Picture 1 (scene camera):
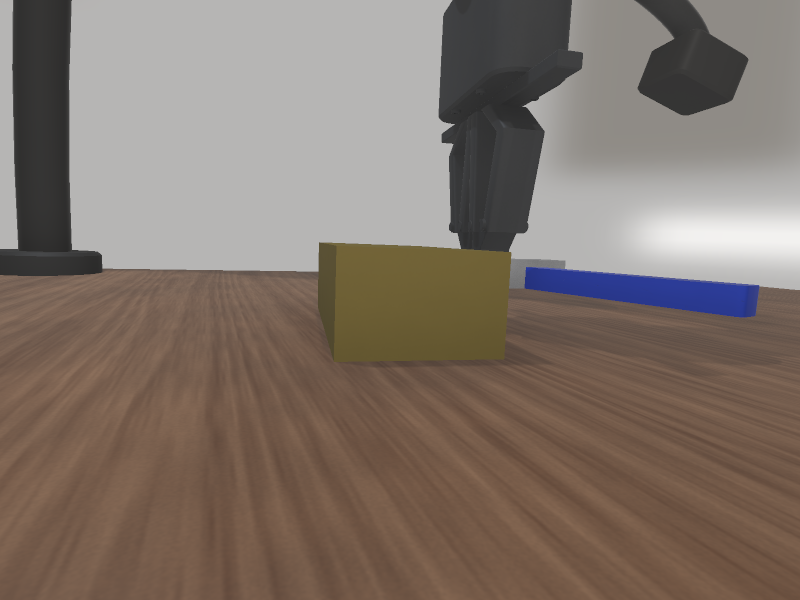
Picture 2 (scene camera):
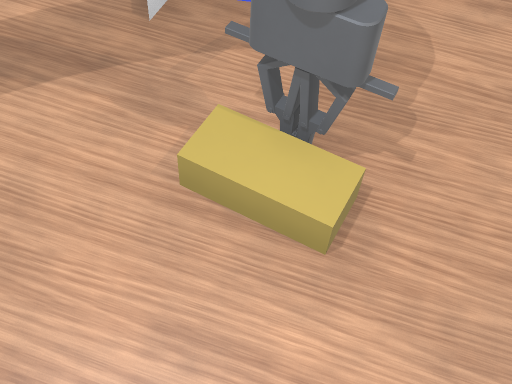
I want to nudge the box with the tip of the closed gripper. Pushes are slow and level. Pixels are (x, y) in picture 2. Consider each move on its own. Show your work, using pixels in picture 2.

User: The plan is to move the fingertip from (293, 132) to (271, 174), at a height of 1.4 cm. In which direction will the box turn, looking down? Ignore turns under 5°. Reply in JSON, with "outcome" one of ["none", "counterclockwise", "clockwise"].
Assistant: Center of mass: (269, 176)
Looking along the push, its line passes 0.1 cm right of the center of mass.
That leaves almost no lever to turn it.
Answer: {"outcome": "none"}

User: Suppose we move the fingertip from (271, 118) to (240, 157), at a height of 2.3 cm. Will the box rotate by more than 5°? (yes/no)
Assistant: Center of mass: (269, 176)
Looking along the push, its line passes 2.9 cm right of the center of mass.
Pushing on the right turns it counterclockwise.
Answer: yes

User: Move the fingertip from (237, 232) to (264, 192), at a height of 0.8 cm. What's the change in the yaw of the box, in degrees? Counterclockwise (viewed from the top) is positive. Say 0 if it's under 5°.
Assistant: Center of mass: (269, 176)
The line of the push goes through the center of mass.
That leaves almost no lever to turn it.
Answer: 0

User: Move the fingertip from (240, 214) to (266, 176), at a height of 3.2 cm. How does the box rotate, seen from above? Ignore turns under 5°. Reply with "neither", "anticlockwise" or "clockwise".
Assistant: Center of mass: (269, 176)
Looking along the push, its line passes 0.1 cm right of the center of mass.
That leaves almost no lever to turn it.
Answer: neither

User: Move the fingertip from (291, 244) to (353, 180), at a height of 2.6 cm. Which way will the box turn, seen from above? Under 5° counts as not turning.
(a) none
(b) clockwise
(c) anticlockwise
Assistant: Center of mass: (269, 176)
Looking along the push, its line passes 5.4 cm right of the center of mass.
Pushing on the right turns it counterclockwise.
Answer: c

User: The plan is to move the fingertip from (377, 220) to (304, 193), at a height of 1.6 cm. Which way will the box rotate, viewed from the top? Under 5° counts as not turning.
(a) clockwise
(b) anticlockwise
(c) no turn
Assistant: Center of mass: (269, 176)
The line of the push goes through the center of mass.
That leaves almost no lever to turn it.
Answer: c

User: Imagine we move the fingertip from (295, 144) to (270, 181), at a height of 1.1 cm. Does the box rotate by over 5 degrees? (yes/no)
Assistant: Center of mass: (269, 176)
The line of the push goes through the center of mass.
That leaves almost no lever to turn it.
Answer: no
